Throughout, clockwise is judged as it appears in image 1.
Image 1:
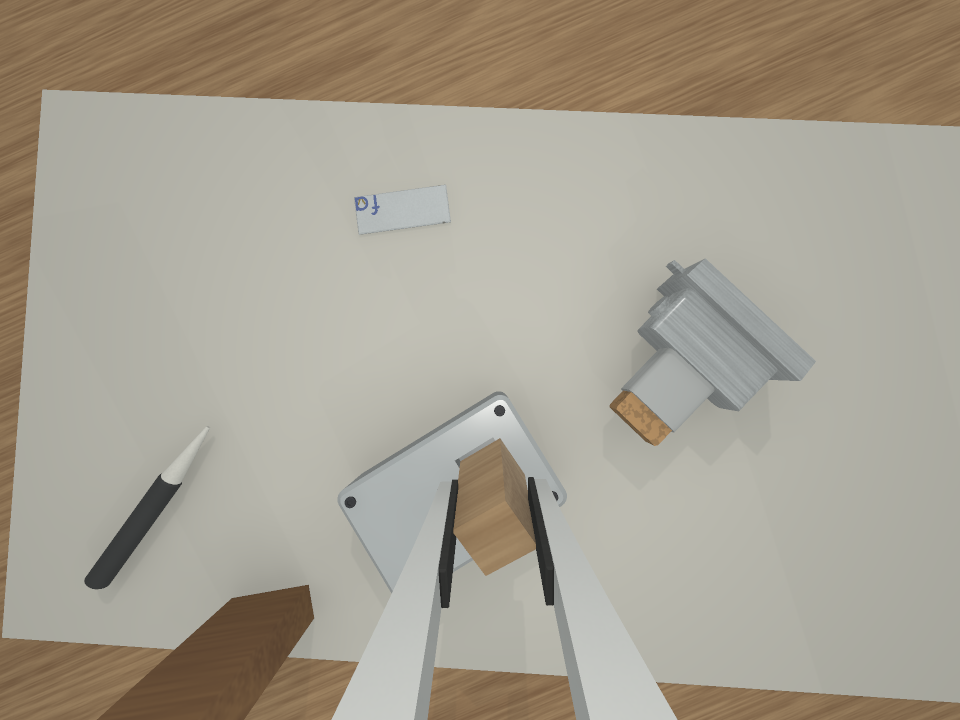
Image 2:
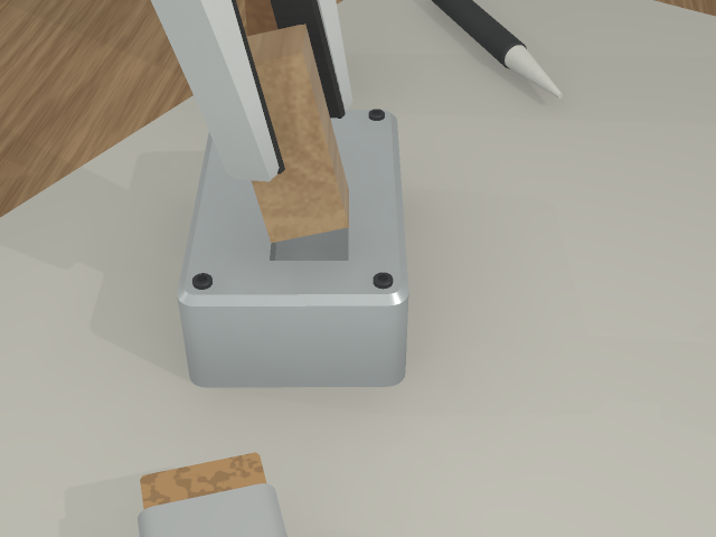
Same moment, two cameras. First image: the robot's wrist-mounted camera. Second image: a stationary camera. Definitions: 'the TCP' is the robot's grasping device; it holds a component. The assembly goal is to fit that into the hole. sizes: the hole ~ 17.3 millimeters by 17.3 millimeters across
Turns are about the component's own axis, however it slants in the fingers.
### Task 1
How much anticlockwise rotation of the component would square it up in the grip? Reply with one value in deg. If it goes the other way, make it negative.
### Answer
-30.5
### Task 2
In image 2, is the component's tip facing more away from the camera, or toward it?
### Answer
Away
